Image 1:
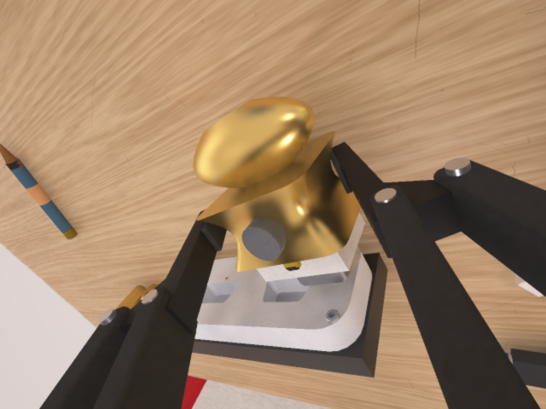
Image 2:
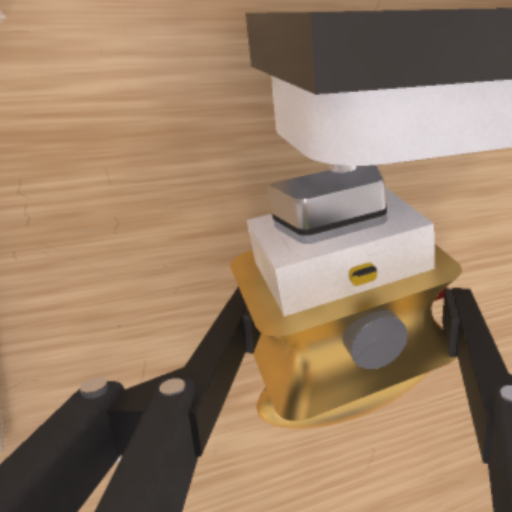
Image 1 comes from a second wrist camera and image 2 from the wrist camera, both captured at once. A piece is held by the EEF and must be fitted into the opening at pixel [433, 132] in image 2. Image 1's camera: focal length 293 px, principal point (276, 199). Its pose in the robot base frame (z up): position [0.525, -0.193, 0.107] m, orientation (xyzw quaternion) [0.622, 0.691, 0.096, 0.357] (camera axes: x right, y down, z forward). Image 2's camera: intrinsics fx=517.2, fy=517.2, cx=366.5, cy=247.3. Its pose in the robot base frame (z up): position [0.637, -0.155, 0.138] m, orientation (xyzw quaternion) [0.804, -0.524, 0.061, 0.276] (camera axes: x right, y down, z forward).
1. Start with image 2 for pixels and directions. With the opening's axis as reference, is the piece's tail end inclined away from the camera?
Yes

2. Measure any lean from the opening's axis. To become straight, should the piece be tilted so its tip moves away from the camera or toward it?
It should be tilted so its tip moves away from the camera.

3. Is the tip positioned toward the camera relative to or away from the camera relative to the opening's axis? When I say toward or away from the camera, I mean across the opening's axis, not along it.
Toward

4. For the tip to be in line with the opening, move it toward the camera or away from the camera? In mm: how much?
Away, 10.5 mm

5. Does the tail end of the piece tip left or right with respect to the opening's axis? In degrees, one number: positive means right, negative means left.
3

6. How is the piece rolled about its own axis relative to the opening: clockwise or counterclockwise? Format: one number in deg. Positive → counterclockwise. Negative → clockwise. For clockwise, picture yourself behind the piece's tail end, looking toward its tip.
-1

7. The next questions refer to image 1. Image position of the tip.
(327, 272)

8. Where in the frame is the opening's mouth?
(285, 289)

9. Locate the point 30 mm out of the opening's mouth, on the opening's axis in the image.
(253, 243)

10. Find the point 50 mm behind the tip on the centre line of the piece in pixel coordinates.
(262, 172)

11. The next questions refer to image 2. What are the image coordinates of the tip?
(332, 180)

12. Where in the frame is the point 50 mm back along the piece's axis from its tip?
(351, 346)

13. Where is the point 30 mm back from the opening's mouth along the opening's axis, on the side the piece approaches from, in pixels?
(429, 245)

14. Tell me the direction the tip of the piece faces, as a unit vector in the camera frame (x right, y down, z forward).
[-0.07, -0.87, -0.49]

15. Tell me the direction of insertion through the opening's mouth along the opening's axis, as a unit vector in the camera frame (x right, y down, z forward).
[-0.02, -0.91, -0.42]

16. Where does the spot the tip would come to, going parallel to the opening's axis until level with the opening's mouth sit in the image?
(330, 143)

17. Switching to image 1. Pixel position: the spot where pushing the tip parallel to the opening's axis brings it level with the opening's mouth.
(335, 286)

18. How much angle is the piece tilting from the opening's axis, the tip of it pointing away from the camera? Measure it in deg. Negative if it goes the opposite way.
-6

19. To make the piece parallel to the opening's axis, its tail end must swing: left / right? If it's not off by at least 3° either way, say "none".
none
